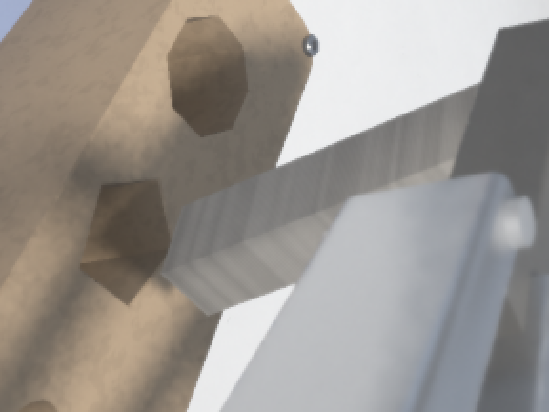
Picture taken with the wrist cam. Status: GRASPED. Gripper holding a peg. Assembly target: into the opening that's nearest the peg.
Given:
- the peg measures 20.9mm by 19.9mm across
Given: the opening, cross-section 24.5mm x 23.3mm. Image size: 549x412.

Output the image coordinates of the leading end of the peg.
(209, 254)
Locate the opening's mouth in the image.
(131, 235)
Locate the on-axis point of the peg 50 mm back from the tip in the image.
(413, 174)
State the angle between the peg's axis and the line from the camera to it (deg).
42°
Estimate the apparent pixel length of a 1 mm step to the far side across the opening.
3.8
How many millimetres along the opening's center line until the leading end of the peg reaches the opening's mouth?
17.8 mm
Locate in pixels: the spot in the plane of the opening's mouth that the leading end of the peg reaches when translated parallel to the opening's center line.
(128, 268)
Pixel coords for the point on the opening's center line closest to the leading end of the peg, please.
(211, 222)
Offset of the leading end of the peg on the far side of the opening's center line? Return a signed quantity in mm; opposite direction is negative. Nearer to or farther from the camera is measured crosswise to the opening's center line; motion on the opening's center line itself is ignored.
-0.4
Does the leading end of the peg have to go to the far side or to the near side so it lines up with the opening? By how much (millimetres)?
Far side, 0.4 mm
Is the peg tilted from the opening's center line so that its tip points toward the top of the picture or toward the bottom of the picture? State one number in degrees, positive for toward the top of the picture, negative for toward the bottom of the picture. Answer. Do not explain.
-9
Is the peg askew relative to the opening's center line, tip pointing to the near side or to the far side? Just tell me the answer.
Far side
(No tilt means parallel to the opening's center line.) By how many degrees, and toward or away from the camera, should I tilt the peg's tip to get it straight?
12 degrees, toward the camera.
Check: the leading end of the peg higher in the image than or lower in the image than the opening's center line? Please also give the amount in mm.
Lower, 6.0 mm
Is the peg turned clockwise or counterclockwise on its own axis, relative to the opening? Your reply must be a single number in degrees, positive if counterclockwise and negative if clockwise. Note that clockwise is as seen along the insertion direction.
-11
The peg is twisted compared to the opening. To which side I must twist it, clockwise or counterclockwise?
Counterclockwise
